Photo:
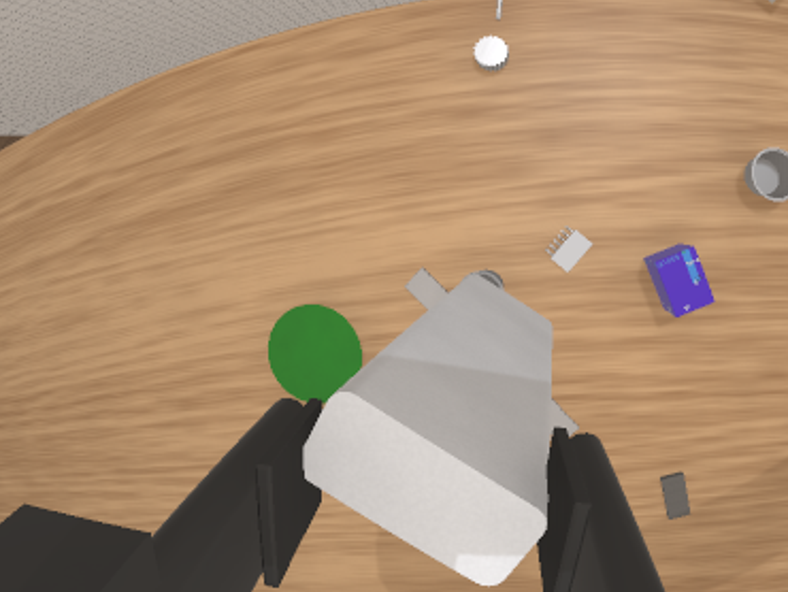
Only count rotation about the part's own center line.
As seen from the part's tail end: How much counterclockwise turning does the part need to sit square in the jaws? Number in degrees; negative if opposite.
25
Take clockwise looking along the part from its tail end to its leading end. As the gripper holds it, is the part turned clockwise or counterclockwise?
Clockwise
